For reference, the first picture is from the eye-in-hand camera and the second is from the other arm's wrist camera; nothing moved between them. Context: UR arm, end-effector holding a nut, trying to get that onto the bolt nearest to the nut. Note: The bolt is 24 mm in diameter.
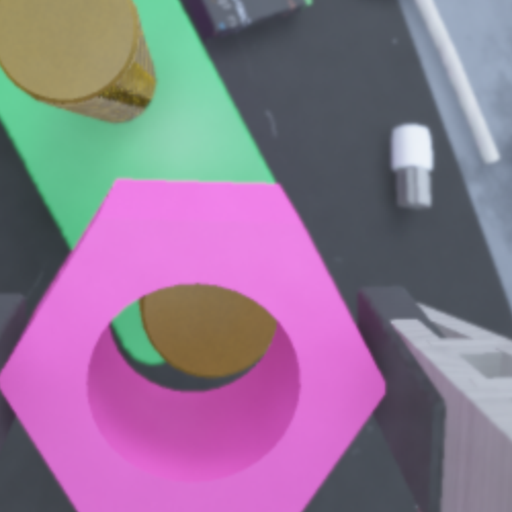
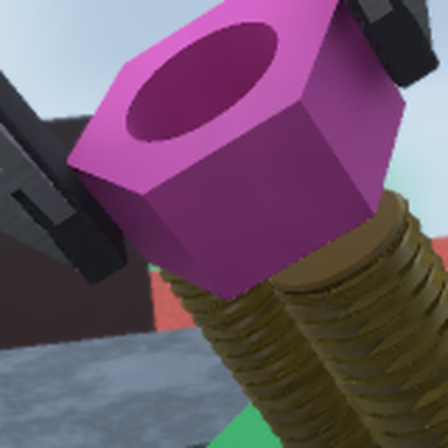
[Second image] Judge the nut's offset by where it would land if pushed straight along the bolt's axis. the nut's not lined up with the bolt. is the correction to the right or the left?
to the right
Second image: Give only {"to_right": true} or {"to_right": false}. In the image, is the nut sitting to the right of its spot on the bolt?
{"to_right": false}
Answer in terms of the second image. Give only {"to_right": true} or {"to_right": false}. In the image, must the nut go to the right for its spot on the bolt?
{"to_right": true}
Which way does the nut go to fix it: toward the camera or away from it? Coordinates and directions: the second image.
Toward the camera, 2 mm.
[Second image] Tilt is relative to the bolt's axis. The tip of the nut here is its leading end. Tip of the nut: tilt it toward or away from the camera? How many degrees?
Toward, 9°
